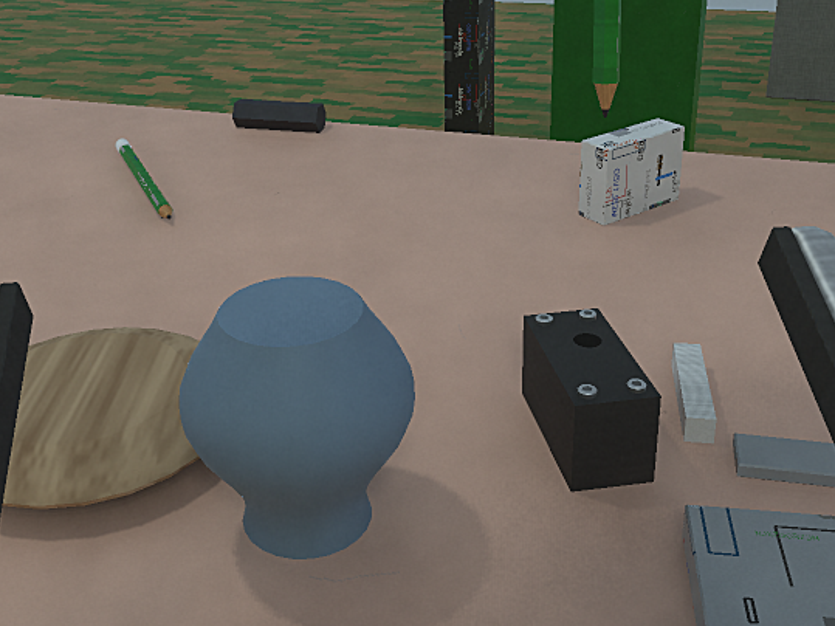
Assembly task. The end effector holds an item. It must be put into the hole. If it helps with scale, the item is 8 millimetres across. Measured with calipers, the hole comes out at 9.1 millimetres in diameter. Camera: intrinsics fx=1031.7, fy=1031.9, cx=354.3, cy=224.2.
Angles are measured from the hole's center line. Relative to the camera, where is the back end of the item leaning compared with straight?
Away from the camera
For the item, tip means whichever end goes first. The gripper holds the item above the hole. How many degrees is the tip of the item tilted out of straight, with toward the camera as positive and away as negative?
+6°
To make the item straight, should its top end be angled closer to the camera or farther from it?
It should be angled closer to the camera.
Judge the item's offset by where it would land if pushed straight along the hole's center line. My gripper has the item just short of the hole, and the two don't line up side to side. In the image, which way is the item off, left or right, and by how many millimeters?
Right, 2 mm
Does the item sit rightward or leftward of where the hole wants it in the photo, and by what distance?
Rightward, 2 mm
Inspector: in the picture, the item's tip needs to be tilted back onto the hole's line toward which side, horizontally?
Left
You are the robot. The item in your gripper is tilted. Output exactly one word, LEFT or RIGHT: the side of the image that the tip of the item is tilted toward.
RIGHT
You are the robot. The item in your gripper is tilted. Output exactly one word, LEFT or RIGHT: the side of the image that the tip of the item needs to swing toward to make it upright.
LEFT
